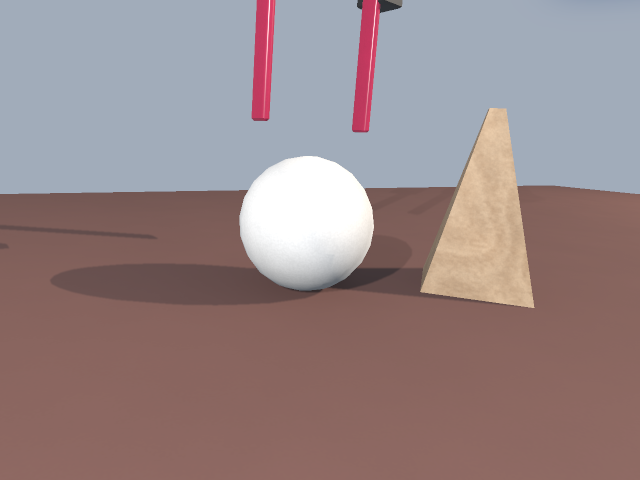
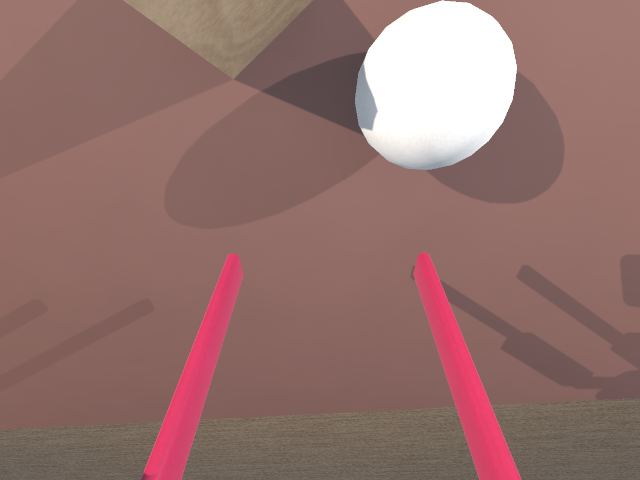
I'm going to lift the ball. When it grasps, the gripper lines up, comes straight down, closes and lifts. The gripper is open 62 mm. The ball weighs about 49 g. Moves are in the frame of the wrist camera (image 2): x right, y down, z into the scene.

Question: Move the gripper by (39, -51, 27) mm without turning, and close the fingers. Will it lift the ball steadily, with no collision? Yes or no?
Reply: No
